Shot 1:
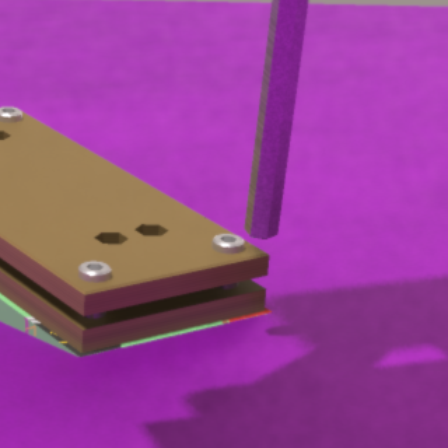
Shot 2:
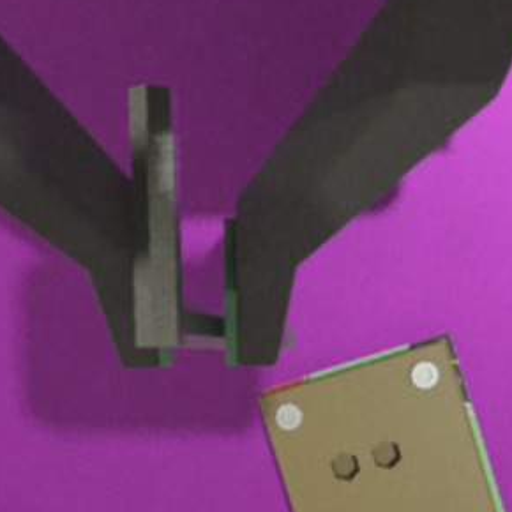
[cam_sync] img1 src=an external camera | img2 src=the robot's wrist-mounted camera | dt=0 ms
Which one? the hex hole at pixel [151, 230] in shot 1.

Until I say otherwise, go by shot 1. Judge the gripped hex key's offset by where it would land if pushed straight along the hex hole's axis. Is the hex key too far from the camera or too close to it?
Too close to the camera, by 22 mm.

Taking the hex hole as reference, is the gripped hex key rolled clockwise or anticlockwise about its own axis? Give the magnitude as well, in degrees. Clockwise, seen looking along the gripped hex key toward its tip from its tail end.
16 degrees clockwise

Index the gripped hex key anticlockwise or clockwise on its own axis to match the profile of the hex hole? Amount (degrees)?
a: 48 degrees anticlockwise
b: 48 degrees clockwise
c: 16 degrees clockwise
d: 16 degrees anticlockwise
d

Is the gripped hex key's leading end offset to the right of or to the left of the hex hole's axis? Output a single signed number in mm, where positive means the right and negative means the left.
+20

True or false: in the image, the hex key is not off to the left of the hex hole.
True

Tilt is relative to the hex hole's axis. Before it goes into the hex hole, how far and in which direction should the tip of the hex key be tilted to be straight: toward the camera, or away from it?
3° toward the camera

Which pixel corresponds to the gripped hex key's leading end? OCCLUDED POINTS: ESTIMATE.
(260,233)

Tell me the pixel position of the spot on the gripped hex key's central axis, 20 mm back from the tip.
(274,127)

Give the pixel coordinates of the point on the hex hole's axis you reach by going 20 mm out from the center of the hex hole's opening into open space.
(158,129)

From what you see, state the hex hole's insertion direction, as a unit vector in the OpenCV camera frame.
[-0.03, 0.90, 0.43]

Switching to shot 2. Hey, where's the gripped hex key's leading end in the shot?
(282,336)

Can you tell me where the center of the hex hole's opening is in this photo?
(345,466)

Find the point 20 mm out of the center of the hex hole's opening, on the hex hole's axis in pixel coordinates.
(332,483)

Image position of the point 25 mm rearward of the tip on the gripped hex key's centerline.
(255,333)

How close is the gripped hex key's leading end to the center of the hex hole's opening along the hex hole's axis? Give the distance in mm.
10 mm

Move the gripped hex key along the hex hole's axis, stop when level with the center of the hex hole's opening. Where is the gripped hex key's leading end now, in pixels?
(291,335)

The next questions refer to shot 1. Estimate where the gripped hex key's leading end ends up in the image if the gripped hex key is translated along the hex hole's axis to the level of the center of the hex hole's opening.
(256,284)

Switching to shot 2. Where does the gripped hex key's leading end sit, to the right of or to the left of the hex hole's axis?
left

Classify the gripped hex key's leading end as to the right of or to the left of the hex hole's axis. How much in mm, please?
11 mm left
